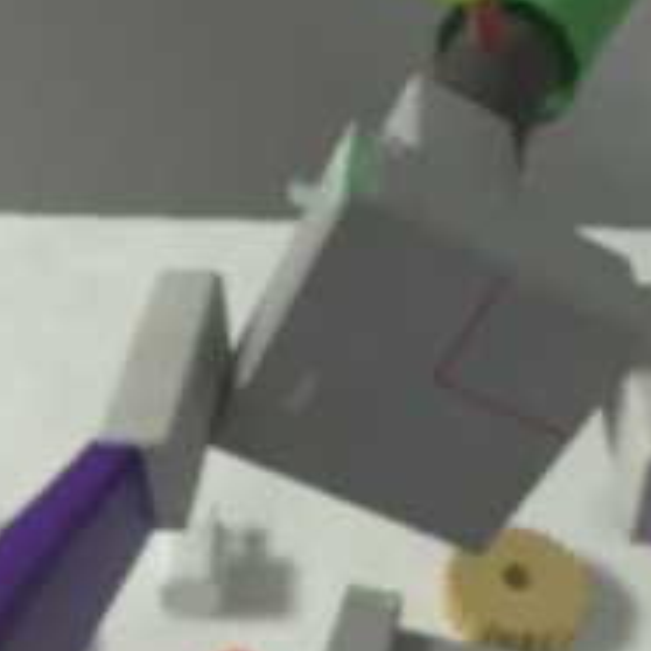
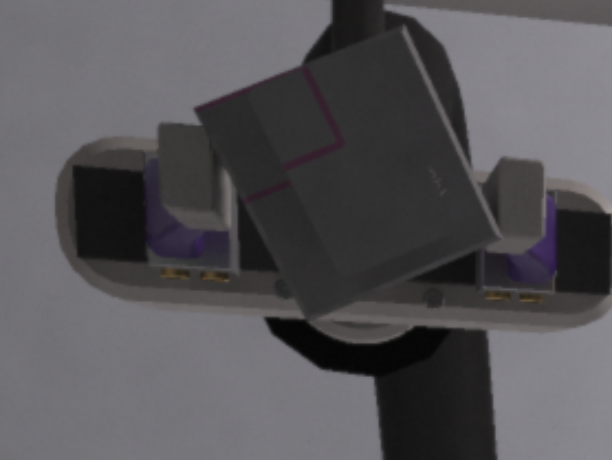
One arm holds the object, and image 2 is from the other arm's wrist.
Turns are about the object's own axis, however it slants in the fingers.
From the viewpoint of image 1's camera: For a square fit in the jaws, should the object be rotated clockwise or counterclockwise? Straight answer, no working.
counterclockwise
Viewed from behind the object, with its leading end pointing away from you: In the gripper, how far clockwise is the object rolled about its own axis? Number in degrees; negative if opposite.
27
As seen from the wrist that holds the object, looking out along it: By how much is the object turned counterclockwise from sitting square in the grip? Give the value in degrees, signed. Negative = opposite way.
-27
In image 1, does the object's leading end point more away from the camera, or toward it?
away
